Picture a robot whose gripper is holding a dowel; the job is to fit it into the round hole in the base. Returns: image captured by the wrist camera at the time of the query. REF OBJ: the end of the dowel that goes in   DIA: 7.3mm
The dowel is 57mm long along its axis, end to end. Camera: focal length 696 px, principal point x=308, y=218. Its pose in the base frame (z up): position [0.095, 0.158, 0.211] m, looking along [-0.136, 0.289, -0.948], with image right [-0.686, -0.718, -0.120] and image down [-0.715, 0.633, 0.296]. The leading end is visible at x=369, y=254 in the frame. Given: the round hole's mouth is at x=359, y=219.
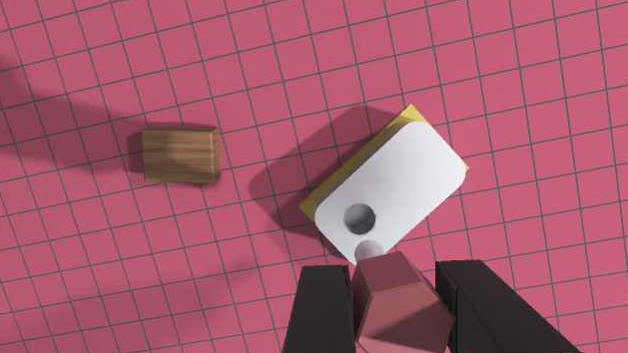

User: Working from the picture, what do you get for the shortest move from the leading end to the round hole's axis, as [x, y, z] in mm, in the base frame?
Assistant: [2.6, -2.1, -0.4]

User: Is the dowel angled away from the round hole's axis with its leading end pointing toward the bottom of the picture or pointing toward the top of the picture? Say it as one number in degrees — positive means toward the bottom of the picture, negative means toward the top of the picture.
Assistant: 1

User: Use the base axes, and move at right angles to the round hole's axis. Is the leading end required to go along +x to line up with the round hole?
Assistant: Yes

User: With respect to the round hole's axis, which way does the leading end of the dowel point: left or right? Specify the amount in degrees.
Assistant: 1 degree left

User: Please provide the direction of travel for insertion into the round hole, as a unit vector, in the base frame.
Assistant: [0.00, 0.17, -0.99]

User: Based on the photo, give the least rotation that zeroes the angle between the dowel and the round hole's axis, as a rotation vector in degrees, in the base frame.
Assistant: [-1, 0, 0]

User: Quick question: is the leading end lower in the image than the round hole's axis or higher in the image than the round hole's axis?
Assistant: Lower

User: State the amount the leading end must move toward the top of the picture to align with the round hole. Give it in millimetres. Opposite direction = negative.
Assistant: 3.4

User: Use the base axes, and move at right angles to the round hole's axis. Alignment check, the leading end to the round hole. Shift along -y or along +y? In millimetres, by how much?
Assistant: 2.1 mm -y

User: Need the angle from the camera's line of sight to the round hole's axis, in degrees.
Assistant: 12

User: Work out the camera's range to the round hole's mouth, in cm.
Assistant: 20.0 cm

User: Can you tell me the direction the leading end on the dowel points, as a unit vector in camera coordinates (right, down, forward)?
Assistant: [-0.02, -0.17, 0.99]

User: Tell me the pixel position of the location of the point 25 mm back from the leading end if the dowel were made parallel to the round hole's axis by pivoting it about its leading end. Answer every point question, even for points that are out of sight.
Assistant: x=379, y=281

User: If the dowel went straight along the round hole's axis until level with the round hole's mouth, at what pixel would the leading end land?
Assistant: x=360, y=231

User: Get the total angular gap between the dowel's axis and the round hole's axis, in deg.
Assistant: 1
